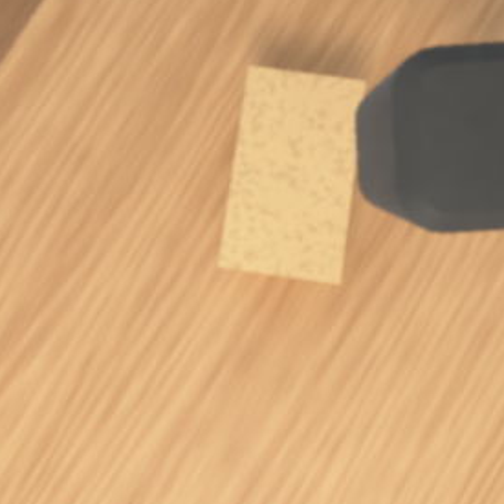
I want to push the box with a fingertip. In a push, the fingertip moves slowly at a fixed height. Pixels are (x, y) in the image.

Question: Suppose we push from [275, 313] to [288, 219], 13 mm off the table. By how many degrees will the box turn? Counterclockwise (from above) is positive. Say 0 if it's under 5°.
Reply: 0
